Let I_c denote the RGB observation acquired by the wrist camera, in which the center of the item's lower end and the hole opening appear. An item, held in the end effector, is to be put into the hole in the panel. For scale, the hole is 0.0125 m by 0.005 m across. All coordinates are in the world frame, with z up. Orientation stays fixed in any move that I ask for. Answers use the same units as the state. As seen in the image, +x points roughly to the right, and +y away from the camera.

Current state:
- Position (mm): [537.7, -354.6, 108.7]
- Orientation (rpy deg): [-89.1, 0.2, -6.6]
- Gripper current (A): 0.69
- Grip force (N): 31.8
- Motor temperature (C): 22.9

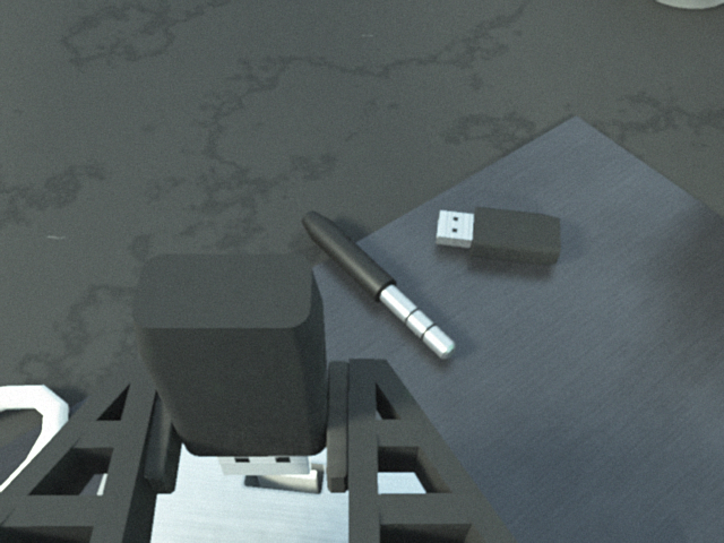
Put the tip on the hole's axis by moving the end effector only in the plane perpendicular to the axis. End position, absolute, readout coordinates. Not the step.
[539.0, -351.0, 108.7]
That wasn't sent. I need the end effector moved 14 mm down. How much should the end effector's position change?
[0.0, 0.0, -14.0]
